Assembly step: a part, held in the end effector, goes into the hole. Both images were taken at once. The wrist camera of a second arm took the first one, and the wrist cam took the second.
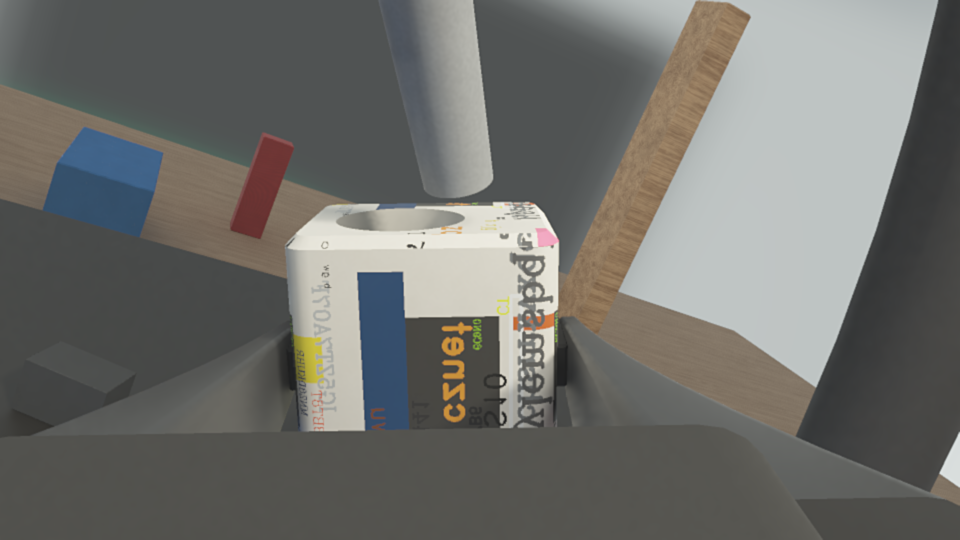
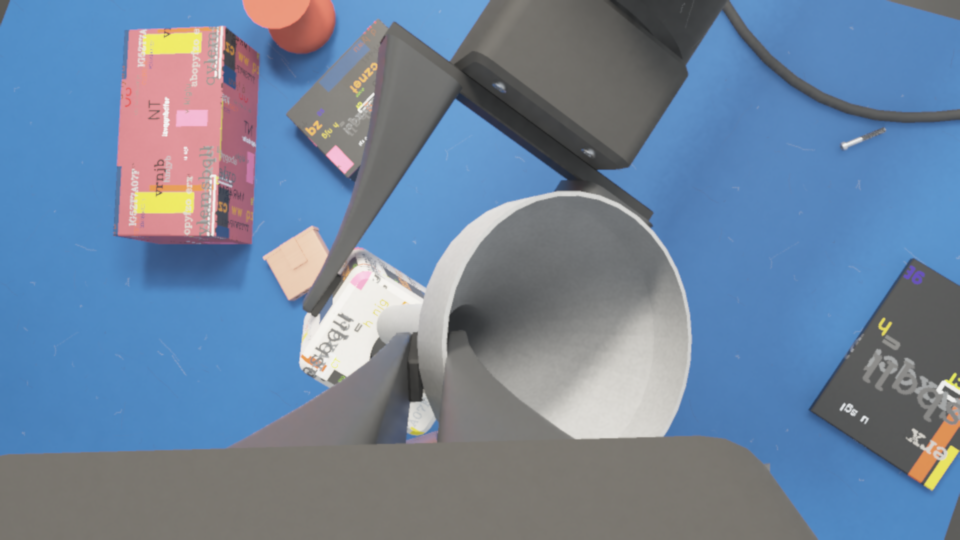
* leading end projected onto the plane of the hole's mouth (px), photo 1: [459, 226]
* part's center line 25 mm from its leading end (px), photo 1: [431, 30]
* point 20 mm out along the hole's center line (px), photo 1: [396, 103]
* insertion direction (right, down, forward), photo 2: [-0.20, -0.15, 0.97]
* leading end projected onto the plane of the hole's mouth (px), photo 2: [393, 319]

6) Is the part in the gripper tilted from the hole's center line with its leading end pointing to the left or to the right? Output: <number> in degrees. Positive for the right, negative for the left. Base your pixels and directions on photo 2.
-19

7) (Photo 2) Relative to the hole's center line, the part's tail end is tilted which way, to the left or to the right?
right
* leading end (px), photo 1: [458, 181]

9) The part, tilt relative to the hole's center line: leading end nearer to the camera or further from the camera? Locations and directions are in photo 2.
further

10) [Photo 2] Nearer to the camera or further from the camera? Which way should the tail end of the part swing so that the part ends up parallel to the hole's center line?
further
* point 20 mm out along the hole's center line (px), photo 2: [416, 381]
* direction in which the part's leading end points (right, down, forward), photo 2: [-0.48, 0.04, 0.88]
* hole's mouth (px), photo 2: [408, 360]
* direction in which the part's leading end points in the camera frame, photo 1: [0.14, 0.84, 0.52]

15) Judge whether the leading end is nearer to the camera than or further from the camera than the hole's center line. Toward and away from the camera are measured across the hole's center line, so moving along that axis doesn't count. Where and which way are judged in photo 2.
nearer

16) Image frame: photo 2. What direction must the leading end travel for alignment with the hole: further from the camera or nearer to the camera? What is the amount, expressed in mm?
further, 13.1 mm
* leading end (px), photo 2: [395, 325]
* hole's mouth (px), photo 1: [400, 218]
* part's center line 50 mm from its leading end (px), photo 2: [480, 332]

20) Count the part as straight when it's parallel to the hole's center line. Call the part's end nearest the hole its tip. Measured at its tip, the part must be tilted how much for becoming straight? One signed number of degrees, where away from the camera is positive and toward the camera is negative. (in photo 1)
-18°

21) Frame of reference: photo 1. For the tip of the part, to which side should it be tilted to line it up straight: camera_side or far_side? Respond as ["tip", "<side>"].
["tip", "camera_side"]
